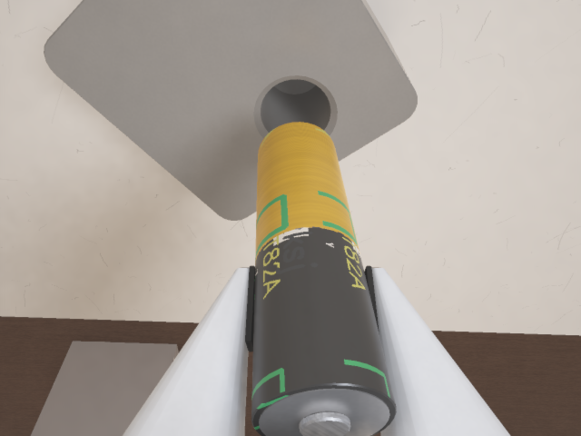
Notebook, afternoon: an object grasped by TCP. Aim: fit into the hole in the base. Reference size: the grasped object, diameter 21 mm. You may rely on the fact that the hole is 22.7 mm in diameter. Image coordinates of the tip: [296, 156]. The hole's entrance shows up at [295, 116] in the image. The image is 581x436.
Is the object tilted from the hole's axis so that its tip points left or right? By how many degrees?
3° left

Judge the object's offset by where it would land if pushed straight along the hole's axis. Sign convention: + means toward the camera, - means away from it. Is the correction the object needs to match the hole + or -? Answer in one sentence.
The correction is -.

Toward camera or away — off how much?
2 mm toward the camera.

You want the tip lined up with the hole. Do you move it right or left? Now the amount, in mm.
0 mm

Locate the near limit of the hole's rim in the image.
[294, 82]

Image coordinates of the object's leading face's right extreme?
[335, 154]

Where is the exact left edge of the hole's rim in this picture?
[260, 117]

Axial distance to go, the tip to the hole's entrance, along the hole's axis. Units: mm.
26 mm

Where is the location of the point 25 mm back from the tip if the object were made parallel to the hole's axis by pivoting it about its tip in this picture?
[298, 217]

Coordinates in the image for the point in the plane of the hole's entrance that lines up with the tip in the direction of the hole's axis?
[295, 111]
